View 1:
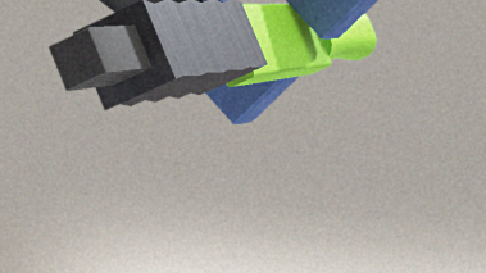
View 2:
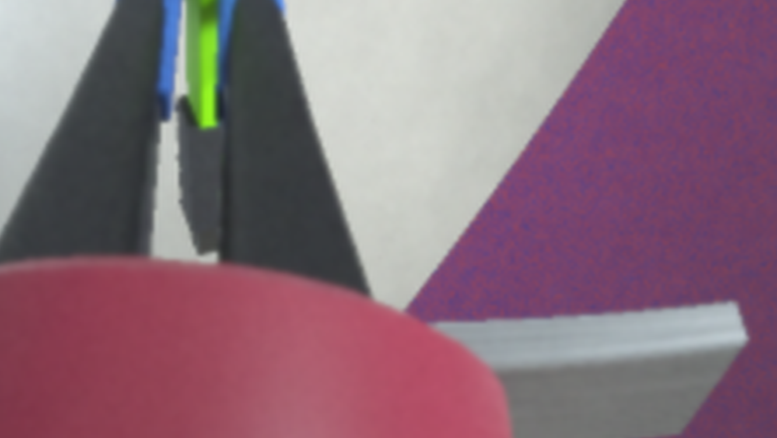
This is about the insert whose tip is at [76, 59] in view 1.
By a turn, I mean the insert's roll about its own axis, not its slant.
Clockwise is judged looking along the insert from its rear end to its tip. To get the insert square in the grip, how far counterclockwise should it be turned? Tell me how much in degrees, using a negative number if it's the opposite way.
-20
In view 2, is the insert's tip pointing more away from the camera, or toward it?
Away
